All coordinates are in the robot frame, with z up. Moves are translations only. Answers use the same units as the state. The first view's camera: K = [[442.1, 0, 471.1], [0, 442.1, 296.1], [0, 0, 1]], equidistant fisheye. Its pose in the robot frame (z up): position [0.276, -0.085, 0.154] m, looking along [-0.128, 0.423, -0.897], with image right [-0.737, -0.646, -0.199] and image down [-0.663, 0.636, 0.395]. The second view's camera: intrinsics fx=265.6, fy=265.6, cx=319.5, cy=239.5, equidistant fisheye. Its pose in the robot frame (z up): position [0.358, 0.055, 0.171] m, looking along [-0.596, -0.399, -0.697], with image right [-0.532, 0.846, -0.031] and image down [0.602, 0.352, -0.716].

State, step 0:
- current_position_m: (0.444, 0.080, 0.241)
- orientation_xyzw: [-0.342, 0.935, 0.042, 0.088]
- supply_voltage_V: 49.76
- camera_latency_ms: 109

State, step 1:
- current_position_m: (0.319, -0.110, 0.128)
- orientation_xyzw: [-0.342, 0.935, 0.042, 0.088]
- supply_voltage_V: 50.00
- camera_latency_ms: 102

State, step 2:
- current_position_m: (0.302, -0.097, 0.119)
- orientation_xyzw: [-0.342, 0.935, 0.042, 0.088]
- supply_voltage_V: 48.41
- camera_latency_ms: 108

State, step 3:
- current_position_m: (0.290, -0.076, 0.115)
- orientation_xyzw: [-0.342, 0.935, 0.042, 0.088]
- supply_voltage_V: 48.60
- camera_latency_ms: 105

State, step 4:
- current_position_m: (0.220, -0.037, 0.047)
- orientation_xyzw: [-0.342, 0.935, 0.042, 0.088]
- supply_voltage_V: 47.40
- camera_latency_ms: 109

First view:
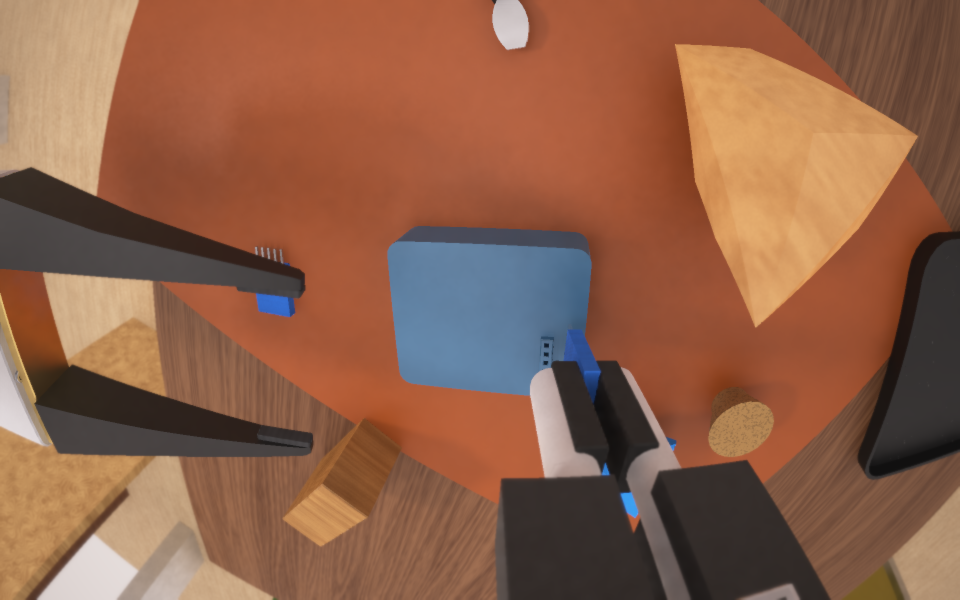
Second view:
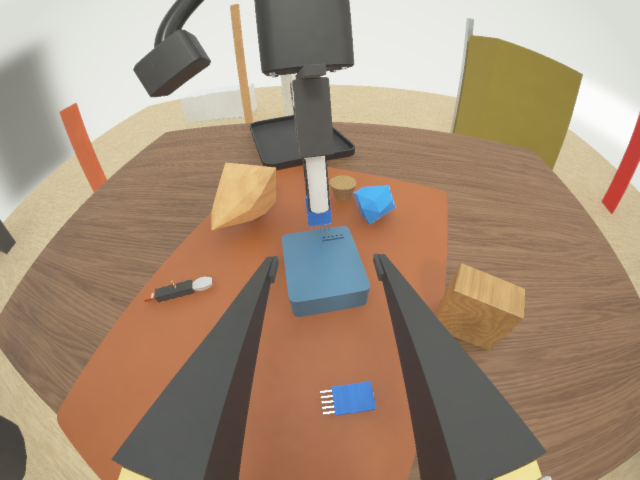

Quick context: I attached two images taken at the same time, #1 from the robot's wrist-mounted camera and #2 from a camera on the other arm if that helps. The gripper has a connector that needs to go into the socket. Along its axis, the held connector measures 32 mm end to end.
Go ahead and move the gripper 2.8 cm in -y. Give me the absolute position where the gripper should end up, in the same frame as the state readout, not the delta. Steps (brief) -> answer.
Now at (0.220, -0.037, 0.047)
Move by (0.000, -0.028, 0.000)
x: 0.220 + 0.000 = 0.220
y: -0.037 - 0.028 = -0.065
z: 0.047 + 0.000 = 0.047
So: (0.220, -0.065, 0.047)
